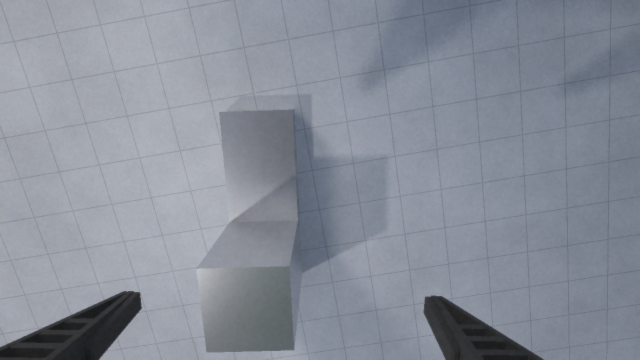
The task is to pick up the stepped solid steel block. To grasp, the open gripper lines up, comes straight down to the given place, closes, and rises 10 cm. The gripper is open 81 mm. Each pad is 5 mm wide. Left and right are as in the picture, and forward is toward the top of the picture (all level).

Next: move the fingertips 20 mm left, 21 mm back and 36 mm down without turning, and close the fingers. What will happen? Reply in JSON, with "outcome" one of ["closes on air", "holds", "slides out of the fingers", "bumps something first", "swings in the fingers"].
{"outcome": "closes on air"}

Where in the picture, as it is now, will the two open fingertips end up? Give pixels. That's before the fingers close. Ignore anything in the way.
(140, 298) and (344, 301)

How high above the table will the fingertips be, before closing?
74 mm

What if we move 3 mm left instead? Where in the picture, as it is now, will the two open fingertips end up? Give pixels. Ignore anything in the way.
(130, 299) and (412, 304)

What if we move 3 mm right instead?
(153, 299) and (435, 304)

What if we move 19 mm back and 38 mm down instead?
(192, 289) and (394, 292)

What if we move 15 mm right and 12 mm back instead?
(197, 335) and (472, 339)
